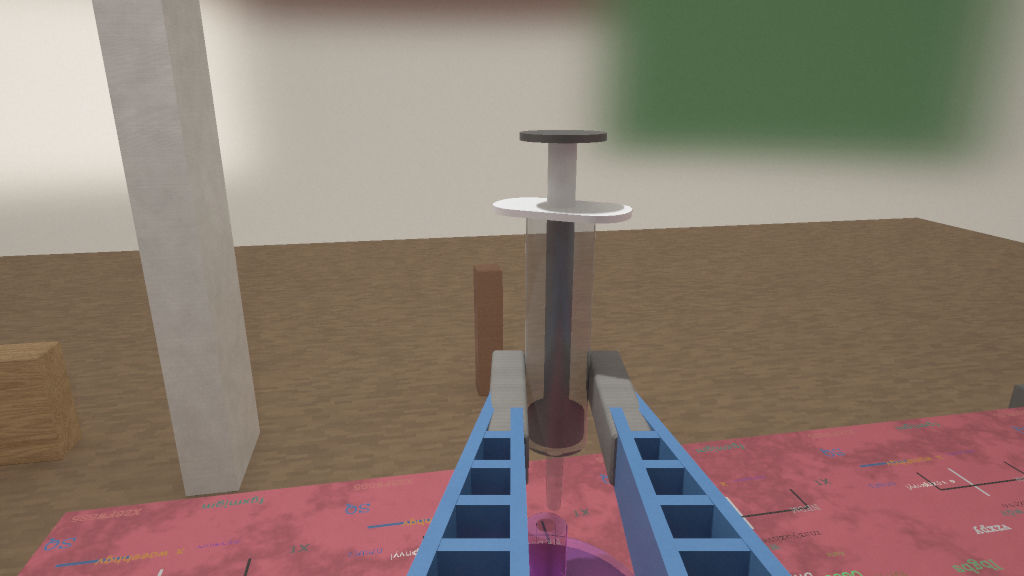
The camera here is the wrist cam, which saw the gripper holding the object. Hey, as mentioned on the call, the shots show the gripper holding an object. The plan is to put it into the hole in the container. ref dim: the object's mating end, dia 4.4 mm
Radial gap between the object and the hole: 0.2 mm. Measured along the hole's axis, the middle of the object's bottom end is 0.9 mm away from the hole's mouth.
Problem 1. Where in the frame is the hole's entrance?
[546, 524]
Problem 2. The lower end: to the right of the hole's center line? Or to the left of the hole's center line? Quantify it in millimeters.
Right, 1.7 mm
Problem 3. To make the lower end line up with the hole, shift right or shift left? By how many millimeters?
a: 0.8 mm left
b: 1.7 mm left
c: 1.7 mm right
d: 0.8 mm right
b
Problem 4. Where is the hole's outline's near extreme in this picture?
[545, 531]
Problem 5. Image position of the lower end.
[553, 506]
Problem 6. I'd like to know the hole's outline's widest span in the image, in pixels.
20 px
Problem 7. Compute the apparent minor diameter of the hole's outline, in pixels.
13 px
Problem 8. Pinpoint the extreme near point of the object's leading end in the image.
[553, 510]
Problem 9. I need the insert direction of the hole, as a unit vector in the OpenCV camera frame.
[0.00, 0.95, 0.31]
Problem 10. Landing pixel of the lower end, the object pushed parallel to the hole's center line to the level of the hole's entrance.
[553, 509]
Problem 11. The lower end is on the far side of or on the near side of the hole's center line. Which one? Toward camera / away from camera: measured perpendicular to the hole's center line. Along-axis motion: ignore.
Far side
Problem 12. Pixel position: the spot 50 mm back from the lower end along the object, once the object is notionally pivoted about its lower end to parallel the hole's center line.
[558, 315]
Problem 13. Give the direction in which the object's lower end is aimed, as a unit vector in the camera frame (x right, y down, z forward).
[0.00, 0.95, 0.31]
